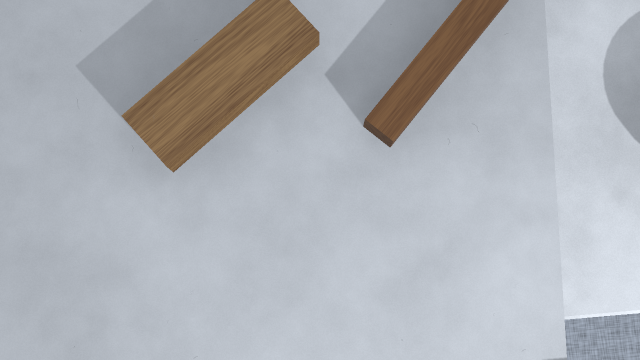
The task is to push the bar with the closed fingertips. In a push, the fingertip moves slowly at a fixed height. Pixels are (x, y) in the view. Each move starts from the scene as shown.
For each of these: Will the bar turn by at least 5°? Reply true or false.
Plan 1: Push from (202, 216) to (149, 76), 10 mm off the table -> true
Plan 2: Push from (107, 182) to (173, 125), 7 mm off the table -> false
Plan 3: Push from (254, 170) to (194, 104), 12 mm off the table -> true
